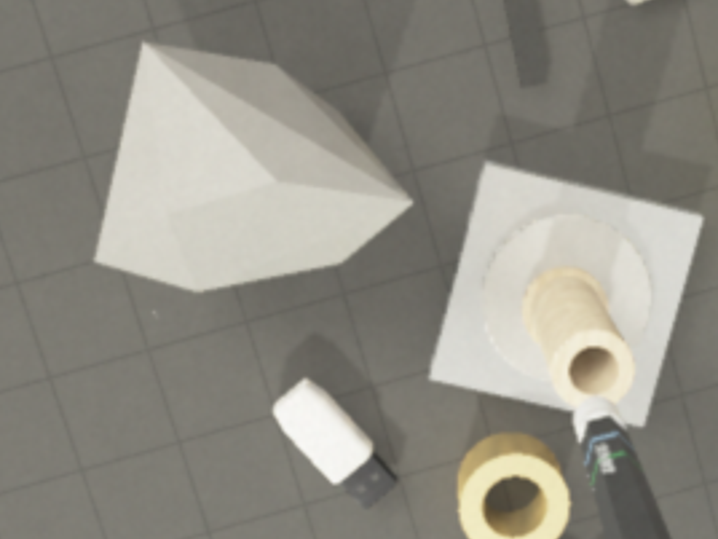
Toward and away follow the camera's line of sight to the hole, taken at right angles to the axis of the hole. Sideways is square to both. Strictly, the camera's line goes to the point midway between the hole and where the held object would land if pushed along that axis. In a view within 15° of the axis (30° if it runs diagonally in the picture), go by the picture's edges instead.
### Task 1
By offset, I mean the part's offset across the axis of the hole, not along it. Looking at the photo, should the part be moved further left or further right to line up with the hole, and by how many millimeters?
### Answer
Further right, 3.5 mm
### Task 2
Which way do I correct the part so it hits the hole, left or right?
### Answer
right
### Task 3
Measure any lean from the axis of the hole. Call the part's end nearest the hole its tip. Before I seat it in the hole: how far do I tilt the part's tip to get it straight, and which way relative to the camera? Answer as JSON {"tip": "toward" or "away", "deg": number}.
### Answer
{"tip": "toward", "deg": 8}
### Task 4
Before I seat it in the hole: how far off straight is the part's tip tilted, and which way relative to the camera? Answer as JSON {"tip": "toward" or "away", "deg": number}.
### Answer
{"tip": "away", "deg": 8}
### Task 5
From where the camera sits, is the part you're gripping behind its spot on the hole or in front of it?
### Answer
In front
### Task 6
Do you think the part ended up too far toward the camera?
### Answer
Yes
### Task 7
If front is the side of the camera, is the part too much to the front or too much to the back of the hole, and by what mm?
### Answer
Too much to the front, 4.9 mm.
